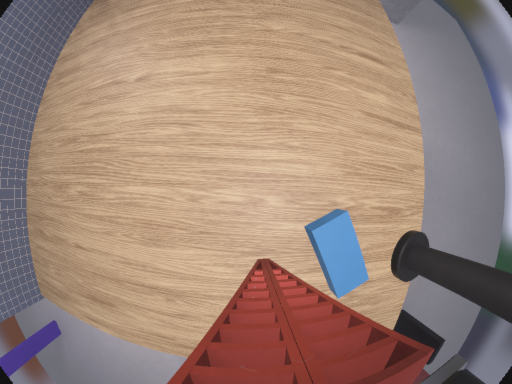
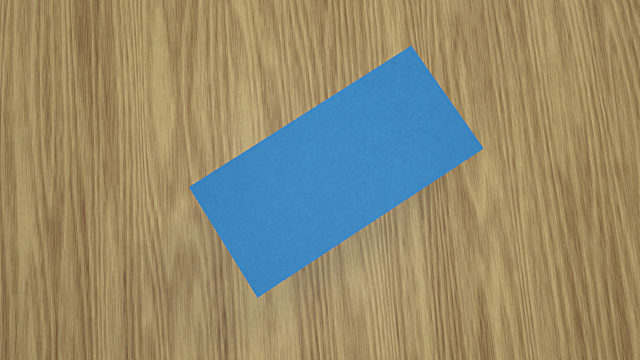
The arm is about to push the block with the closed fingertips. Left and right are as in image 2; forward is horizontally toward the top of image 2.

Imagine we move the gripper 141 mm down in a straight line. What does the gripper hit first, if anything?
The table
